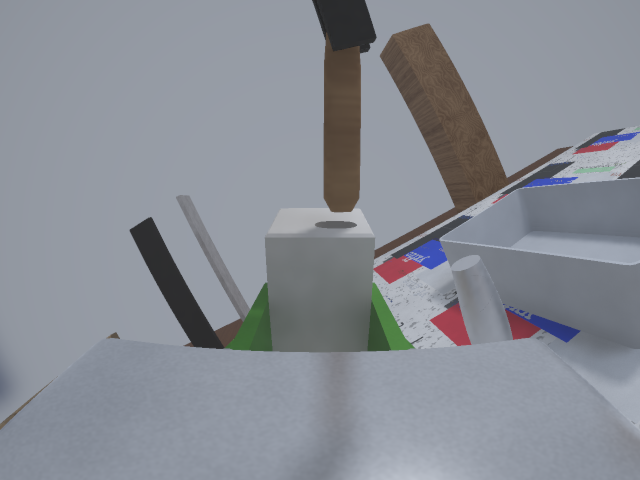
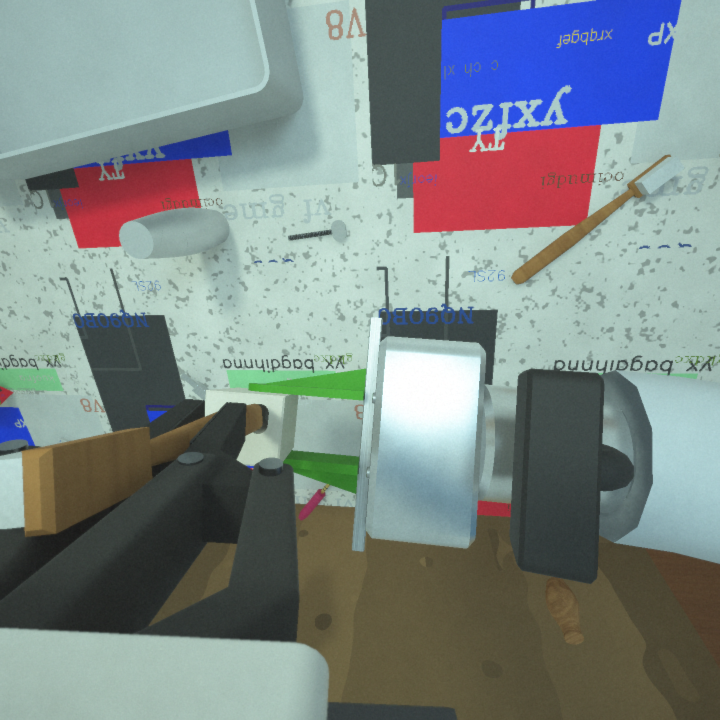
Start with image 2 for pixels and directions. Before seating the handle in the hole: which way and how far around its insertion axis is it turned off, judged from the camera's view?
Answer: counterclockwise 10.4°
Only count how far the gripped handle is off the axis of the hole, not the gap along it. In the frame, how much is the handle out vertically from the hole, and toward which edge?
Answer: 1.6 mm, toward the top edge
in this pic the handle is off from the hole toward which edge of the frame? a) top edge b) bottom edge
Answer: a
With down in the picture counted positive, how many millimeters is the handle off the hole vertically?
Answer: -1.6 mm
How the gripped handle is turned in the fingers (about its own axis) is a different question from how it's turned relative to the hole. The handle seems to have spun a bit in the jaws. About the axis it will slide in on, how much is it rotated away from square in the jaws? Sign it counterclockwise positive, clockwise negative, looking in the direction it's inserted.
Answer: 10.4°
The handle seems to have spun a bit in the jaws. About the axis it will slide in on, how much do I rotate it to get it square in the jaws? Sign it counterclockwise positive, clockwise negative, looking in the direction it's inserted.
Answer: -10.4°
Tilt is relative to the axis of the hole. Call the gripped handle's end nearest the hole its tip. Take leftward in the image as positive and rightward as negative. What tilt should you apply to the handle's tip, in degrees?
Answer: 1.9°
